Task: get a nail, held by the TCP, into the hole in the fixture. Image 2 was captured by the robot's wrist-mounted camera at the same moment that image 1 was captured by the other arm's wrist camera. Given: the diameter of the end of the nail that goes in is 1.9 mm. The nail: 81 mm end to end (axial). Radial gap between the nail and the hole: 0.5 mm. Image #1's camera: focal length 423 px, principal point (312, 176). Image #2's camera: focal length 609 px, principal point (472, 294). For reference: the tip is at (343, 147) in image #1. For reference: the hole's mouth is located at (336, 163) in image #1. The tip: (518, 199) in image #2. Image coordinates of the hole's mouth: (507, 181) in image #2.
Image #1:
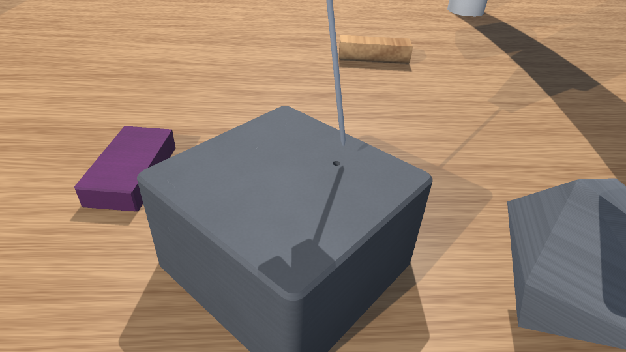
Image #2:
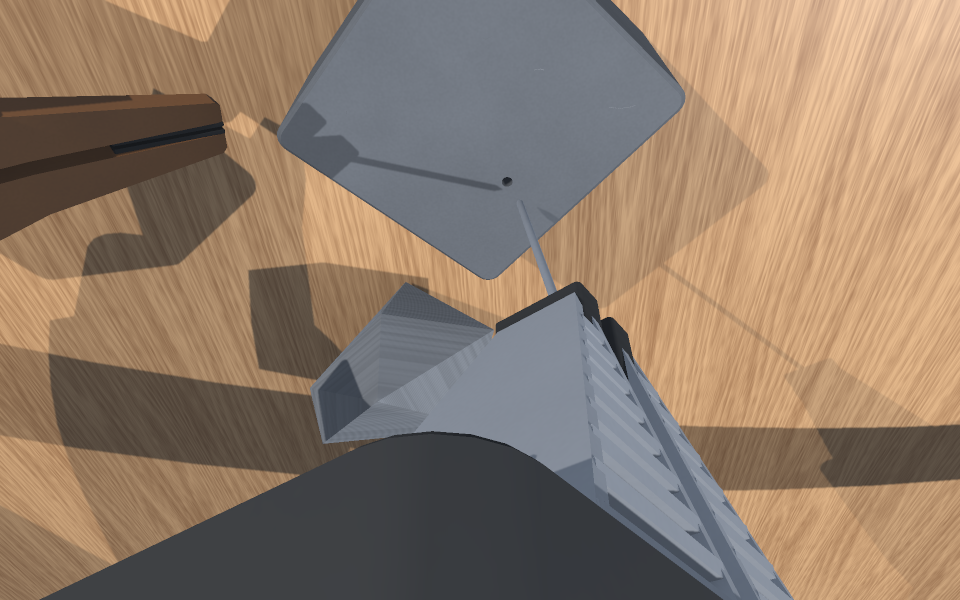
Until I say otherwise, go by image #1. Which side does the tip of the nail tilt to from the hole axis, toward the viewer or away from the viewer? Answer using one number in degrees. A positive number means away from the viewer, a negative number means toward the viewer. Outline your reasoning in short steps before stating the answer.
If it were straight, the nail would be seen about 57° from end-on
It's seen about 60° from end-on
Its tail end leans 60 - 57 = 3° away from the viewer, so its tip points toward the viewer
=> -3
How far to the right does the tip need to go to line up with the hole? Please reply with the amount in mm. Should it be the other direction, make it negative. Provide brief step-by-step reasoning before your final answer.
Tip at (343, 147), hole at (336, 163)
Gap along the axis ≈ 5.5 mm
Pushed straight in, it lands at (342, 159)
Its miss has a component of 5.6 px to the right
Scale that way ≈ 2.66 px/mm
Offset = 5.6 / 2.66 = 2.1 mm
=> -2.1
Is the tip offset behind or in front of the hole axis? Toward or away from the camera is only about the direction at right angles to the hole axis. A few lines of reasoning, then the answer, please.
Image #1: tip at (343, 147), hole at (336, 163)
Image #2: tip at (518, 199), hole at (507, 181)
Let g be the gap along the axis, d the offset away from image #1's camera, and s the offset to the right in image #1
s ≈ 2.1 mm
In image #1 it looks 6.2 mm out along the axis: 0.82 g + 0.58 d = 6.2
In image #2 it looks 2.6 mm across the axis (right is positive): 0.98 d - 0.2 s = 2.6
Solving: g = 5.4 mm, d = 3.1 mm
=> behind
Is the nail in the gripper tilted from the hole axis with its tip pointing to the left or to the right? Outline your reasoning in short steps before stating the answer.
Tip at (343, 147)
50 mm back along its center line: (330, 5)
If it were straight, that would be at (358, 7)
The difference has a component of 28.7 px to the left
At about 3.3 px/mm, that's 28.7 / 3.3 = 8.7 mm
Its tail end leans asin(8.7 / 50) = 10° that way, so its tip points to the right
=> right
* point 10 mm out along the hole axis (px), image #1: (338, 140)
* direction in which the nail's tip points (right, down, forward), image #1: [0.12, 0.83, 0.54]
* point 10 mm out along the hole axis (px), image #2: (508, 200)
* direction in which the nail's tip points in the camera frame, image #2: [-0.07, -0.50, 0.86]
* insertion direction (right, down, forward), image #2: [0.00, -0.64, 0.77]
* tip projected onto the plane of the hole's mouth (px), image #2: (517, 189)
